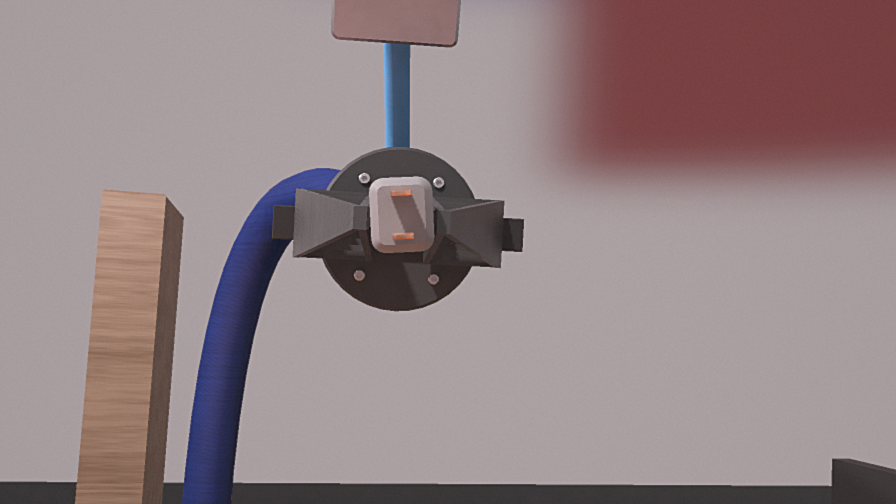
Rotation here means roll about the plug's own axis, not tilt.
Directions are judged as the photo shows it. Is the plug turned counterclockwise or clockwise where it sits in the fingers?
Counterclockwise
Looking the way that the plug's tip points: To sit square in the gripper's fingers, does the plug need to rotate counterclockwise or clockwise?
Counterclockwise
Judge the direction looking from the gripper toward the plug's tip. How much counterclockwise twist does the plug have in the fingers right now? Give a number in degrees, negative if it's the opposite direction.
-6
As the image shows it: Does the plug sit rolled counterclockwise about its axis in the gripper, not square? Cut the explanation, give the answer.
Yes
